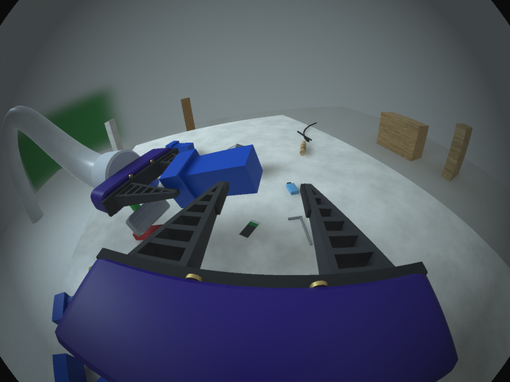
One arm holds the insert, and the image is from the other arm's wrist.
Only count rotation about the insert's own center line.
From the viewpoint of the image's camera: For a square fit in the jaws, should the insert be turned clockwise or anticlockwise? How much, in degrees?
clockwise, 13°
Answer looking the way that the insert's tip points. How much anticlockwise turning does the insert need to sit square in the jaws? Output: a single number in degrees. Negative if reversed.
13
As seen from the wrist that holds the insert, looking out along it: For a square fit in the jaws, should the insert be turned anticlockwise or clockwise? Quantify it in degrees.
anticlockwise, 13°
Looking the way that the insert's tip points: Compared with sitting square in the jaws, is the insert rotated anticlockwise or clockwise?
clockwise
